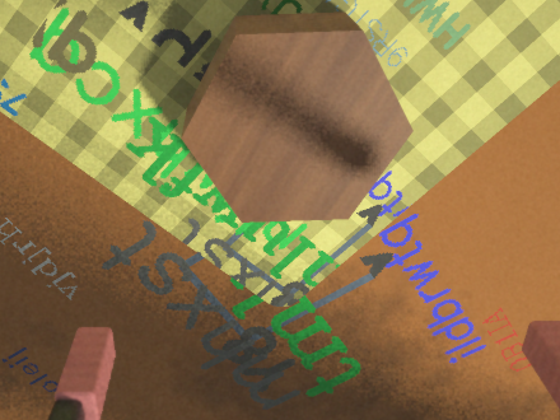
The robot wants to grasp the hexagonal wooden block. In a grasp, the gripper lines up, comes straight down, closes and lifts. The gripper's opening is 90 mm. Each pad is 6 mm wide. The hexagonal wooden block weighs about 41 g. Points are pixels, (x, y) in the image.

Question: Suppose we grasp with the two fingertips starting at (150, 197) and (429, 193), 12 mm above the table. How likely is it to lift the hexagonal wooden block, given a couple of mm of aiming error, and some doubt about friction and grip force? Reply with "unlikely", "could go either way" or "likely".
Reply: could go either way
